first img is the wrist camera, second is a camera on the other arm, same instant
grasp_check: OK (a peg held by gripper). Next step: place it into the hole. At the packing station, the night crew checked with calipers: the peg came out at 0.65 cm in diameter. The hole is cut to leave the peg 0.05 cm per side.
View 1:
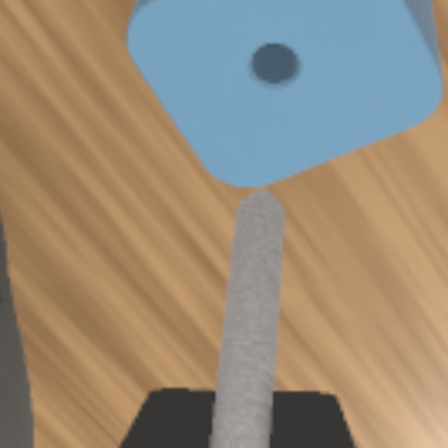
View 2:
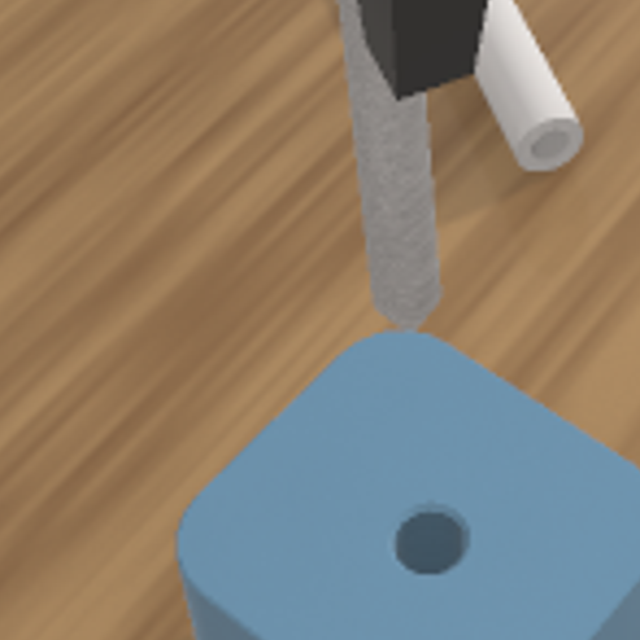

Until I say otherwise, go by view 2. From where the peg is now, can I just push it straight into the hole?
Yes. It's lined up and straight, so guide it straight in.
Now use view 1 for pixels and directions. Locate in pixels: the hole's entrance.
(274, 65)
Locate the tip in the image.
(262, 196)
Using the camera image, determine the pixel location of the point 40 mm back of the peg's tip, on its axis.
(243, 408)
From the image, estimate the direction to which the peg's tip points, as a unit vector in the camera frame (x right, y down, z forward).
[0.01, -0.66, 0.75]
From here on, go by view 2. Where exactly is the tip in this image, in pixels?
(409, 320)
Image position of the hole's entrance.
(428, 539)
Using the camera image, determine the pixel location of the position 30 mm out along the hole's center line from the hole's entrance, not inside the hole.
(411, 361)
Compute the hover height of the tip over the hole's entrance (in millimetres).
36 mm
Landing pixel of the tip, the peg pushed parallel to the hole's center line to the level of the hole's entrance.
(429, 538)
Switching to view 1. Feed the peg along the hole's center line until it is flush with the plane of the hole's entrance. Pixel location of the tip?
(274, 66)
